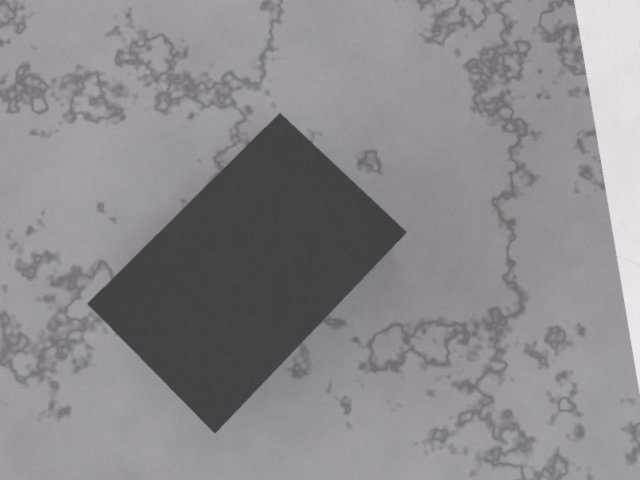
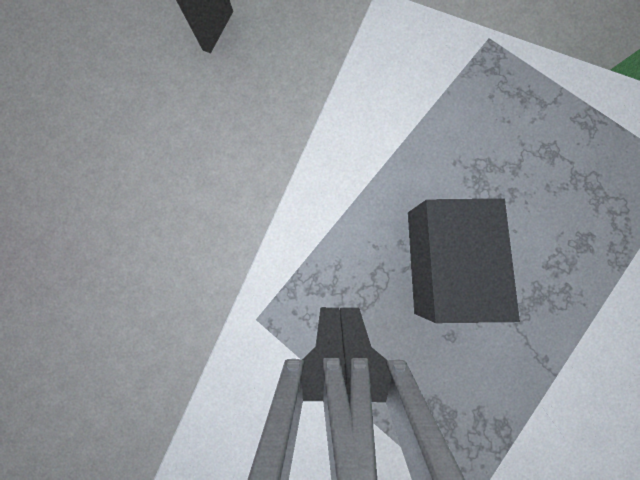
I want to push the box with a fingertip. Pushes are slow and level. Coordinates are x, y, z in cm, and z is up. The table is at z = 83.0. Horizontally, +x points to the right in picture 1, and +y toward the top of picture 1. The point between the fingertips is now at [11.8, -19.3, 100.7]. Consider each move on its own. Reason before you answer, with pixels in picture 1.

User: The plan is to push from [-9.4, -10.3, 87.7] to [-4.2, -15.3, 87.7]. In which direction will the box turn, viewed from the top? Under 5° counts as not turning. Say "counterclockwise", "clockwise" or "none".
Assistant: Center of mass: [255, 271]
Path: [89, 240] to [193, 343]
Looking along the push, its line passes 4.5 cm right of the center of mass.
Pushing on the right turns it counterclockwise.
Answer: counterclockwise

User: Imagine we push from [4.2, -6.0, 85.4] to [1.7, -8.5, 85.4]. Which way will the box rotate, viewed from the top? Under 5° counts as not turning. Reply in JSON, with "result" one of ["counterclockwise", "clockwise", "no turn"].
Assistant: Center of mass: [255, 271]
Path: [361, 166] to [315, 211]
Looking along the push, its line passes 0.1 cm right of the center of mass.
That leaves almost no lever to turn it.
Answer: {"result": "no turn"}
